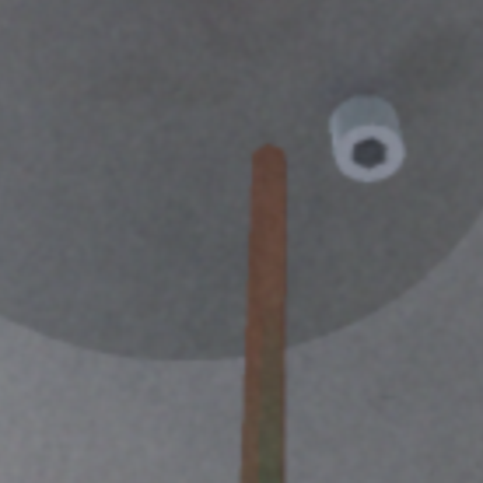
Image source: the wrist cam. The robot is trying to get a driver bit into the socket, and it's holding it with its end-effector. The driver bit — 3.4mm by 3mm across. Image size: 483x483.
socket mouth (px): (369, 153)
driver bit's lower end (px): (269, 157)
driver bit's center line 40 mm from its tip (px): (263, 463)
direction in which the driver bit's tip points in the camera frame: [0.10, -0.42, 0.90]
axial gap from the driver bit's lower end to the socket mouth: 0.62 cm
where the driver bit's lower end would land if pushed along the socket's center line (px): (265, 119)
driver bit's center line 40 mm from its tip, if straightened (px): (300, 480)

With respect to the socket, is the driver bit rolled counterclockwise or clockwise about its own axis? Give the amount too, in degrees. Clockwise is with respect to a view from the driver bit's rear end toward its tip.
Can't tell exactly from this view: somewhere between 2 deg counterclockwise and 31 deg counterclockwise. A closer look or another angle would help.

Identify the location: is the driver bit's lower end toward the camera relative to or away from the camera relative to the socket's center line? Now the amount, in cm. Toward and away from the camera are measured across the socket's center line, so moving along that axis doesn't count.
toward, 0.55 cm

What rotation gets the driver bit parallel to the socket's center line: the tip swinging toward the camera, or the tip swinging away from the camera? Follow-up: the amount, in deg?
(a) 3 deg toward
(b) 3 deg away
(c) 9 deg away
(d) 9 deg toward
a

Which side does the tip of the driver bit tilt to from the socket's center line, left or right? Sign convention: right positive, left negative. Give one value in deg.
4

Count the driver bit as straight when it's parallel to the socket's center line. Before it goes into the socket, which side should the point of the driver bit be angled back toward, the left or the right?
It should be angled back toward the left.
